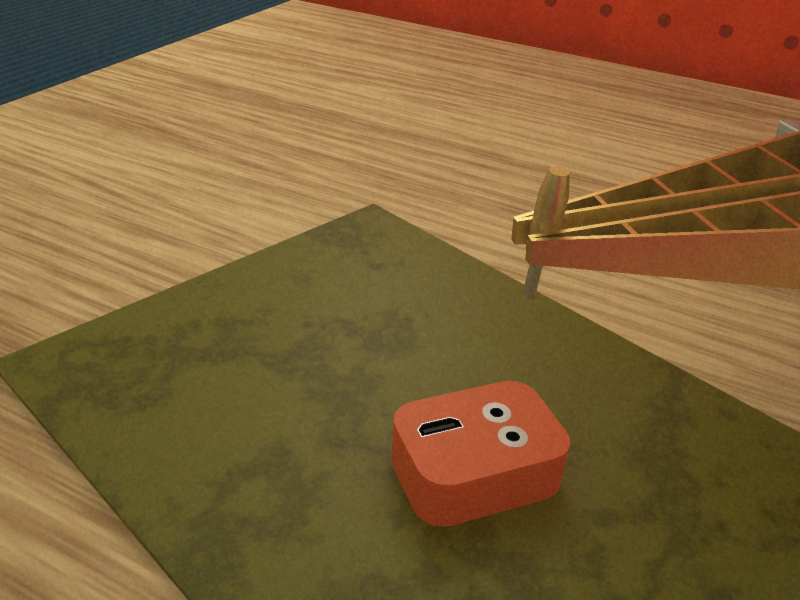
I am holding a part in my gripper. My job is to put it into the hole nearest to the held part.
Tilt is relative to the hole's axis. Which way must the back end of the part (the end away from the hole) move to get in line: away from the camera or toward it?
Away from the camera
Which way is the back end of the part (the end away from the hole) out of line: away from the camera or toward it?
Toward it
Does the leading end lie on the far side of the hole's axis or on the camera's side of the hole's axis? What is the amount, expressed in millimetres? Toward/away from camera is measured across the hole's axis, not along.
0.1 mm to the camera's side
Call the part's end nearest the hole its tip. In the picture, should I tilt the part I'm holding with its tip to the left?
No
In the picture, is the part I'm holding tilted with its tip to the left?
Yes
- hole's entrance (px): (496, 412)
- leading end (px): (528, 297)
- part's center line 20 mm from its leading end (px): (541, 243)
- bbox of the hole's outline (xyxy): [489, 407, 503, 417]
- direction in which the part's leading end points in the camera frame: [-0.09, 0.78, 0.62]
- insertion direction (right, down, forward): [-0.05, 0.82, 0.57]
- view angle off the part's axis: 53°
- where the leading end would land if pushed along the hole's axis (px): (507, 414)
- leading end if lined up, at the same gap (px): (515, 295)
